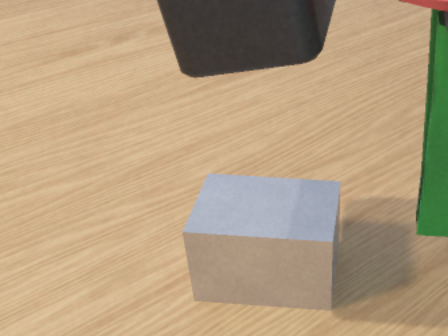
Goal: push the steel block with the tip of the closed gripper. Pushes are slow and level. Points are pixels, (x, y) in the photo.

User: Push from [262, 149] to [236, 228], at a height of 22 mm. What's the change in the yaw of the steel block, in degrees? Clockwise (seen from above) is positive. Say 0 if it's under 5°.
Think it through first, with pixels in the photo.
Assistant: In the photo, it goes mostly down.
The center of mass is at [268, 240]. Projected to the push's height, it's at [267, 226].
The push's line passes left of the center of mass.
Pushing down, left of the center of mass, turns it counterclockwise.
Answer: -29
